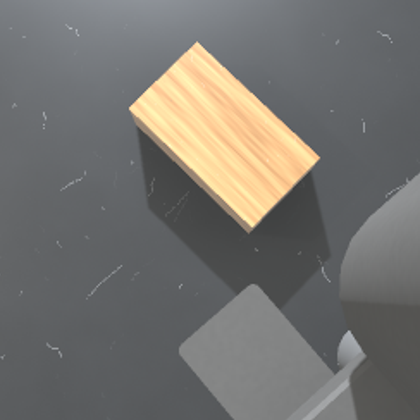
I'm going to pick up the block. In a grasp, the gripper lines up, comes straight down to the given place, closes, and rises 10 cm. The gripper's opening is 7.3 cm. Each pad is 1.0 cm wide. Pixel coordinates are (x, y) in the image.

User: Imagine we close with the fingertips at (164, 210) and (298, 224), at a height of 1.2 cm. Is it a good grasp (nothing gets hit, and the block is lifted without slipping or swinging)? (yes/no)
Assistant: no
